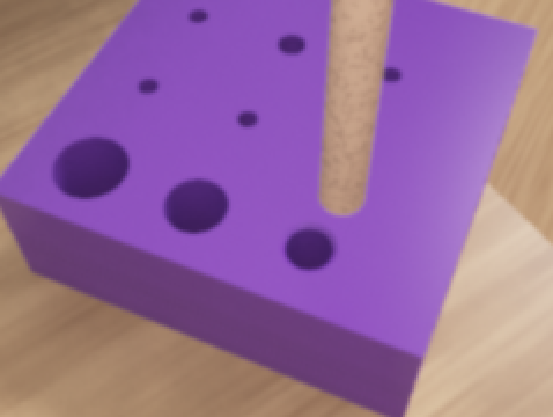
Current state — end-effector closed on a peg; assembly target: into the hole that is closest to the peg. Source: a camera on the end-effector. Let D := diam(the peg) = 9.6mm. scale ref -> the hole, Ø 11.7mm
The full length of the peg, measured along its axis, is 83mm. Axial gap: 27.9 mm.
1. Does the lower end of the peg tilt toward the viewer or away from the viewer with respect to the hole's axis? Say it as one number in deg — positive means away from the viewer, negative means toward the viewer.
0

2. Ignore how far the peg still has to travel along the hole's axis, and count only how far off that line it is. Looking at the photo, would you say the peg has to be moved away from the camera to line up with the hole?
Yes

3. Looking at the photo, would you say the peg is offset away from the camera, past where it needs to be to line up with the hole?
No

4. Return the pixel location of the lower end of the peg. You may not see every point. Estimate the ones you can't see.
x=341, y=198

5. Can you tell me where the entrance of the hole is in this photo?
x=308, y=246

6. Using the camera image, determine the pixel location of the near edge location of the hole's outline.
x=307, y=268

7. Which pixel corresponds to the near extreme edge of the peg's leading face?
x=340, y=214

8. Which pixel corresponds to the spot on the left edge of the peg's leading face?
x=322, y=197

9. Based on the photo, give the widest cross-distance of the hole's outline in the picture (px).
49 px

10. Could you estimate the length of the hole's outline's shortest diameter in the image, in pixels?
42 px

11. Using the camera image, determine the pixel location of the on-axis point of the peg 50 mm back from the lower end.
x=360, y=20

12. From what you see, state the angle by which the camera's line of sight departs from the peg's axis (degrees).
35 degrees

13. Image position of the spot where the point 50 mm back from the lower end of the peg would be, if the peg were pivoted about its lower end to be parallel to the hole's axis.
x=356, y=20

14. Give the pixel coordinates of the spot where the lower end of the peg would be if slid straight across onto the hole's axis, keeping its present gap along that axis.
x=311, y=178

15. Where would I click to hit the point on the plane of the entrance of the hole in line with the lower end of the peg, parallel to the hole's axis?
x=335, y=265
